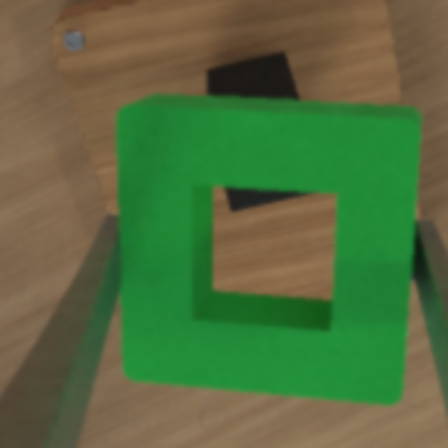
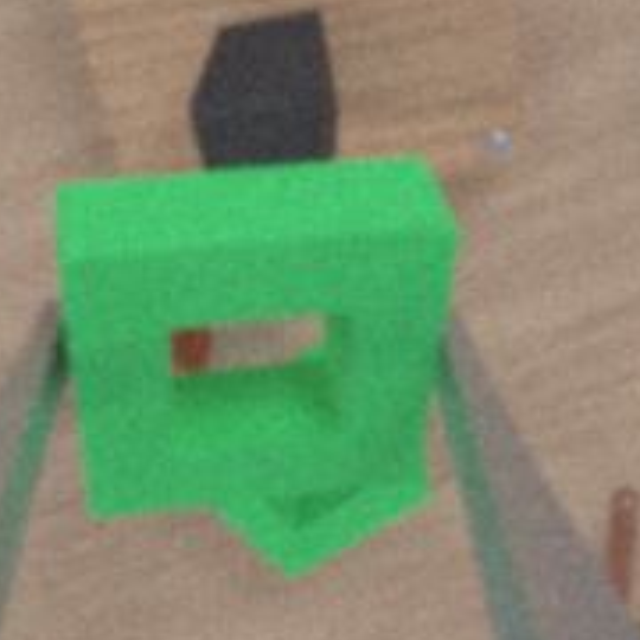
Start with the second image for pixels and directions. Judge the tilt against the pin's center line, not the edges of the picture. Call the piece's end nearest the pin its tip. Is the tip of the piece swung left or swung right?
It's swung left.

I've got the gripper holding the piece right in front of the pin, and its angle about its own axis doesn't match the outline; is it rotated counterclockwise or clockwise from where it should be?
It's rotated 13° clockwise from where it should be.

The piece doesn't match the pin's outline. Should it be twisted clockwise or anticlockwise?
anticlockwise

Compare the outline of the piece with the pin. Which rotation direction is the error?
Clockwise

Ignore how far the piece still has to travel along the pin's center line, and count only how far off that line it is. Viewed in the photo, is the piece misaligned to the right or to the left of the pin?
Right

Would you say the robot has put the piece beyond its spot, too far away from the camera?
Yes

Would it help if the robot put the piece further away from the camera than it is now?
No

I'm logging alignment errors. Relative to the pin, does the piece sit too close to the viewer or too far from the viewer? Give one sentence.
It sits too far from the viewer.

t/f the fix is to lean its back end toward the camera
true

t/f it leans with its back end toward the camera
false
